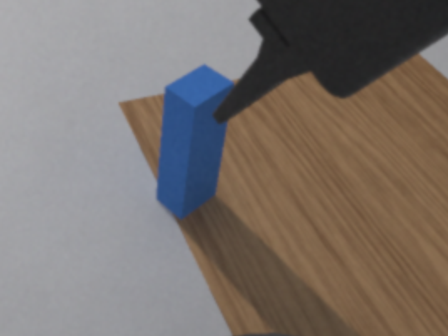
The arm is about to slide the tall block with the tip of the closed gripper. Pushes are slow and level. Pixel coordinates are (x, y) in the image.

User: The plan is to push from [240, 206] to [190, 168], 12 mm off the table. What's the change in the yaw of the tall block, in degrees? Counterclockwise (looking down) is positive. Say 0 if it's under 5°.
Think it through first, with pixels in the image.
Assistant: In the image, it goes mostly left.
The center of mass is at [192, 144]. Projected to the push's height, it's at [187, 182].
The push's line passes above the center of mass.
Pushing left, above the center of mass, turns it counterclockwise.
Answer: 49
